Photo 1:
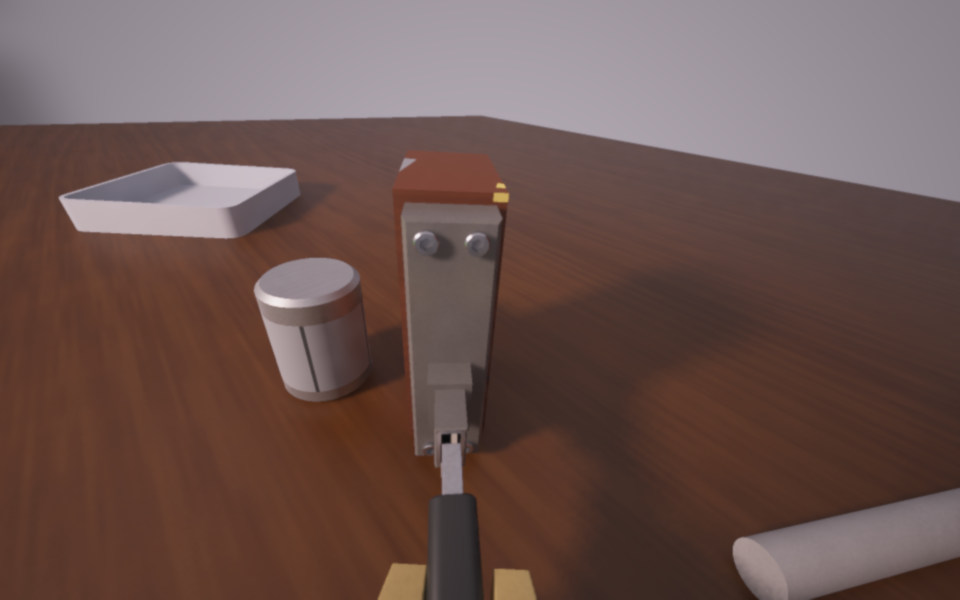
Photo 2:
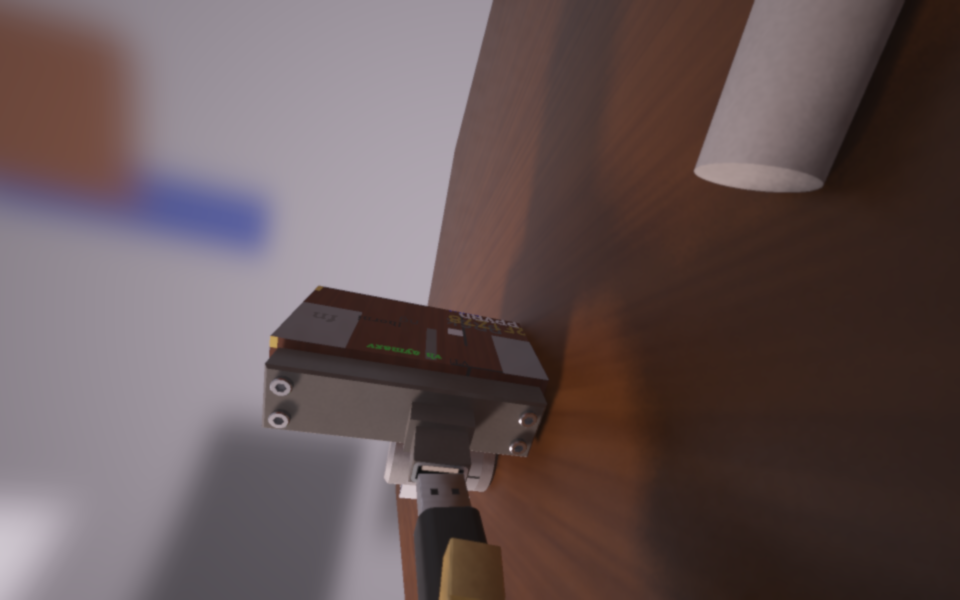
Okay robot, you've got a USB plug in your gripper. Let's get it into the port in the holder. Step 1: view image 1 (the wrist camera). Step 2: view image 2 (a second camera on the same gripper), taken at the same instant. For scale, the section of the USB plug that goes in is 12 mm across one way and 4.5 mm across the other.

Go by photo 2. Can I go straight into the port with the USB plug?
Not yet. Swing the USB plug's back end 7 degrees left, pivoting on its tip. Then guide it straight in.
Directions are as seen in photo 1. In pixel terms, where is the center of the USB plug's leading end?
(450, 455)
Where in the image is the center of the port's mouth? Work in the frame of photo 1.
(450, 449)
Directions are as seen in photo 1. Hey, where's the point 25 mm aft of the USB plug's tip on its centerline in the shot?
(454, 577)
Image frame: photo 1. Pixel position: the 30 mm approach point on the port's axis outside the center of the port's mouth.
(454, 591)
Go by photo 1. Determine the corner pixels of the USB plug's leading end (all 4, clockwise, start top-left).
(441, 443), (460, 442), (459, 466), (441, 467)
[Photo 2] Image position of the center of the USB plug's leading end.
(440, 479)
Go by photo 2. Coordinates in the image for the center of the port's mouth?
(439, 474)
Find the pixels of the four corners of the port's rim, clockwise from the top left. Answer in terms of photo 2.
(418, 464), (464, 469), (460, 483), (414, 479)
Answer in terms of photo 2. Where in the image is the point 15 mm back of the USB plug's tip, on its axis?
(448, 534)
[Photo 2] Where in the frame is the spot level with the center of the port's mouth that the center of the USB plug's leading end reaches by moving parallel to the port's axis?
(440, 474)
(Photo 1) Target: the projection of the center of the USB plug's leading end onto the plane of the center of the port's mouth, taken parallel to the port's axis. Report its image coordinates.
(450, 449)
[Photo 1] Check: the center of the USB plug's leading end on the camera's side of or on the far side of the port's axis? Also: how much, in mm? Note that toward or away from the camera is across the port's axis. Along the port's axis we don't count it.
0 mm
